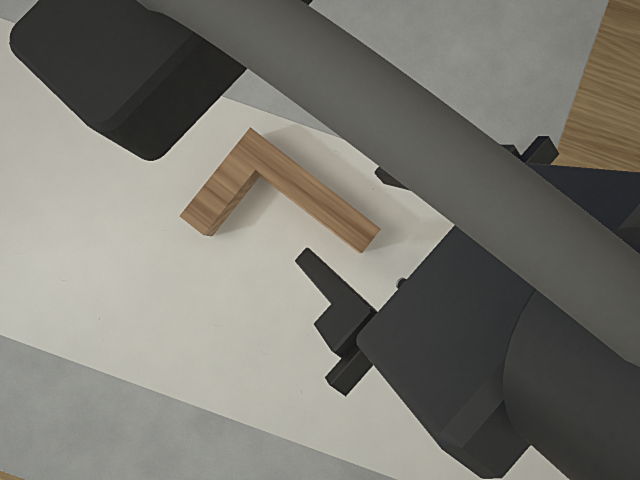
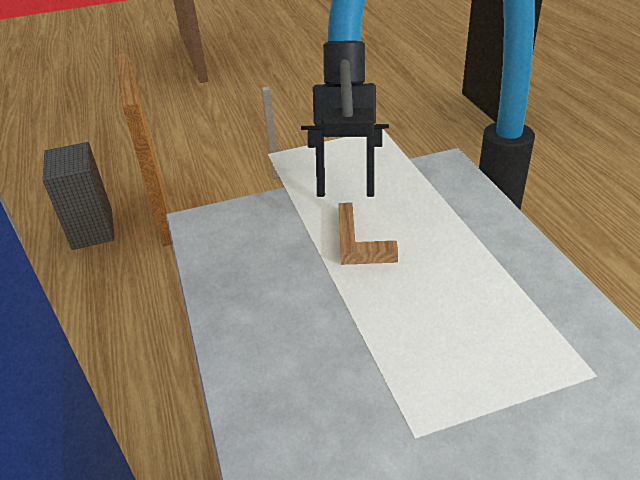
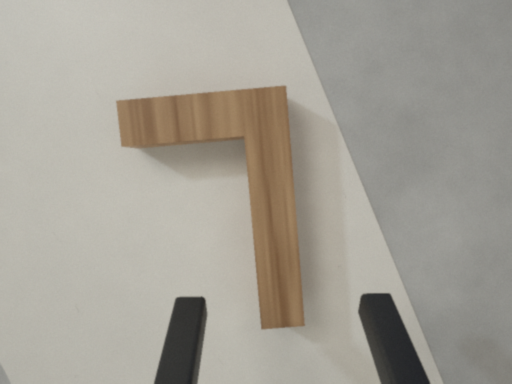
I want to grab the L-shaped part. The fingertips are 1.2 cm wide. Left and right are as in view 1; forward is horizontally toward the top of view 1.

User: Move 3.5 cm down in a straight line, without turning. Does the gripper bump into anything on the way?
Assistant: No.
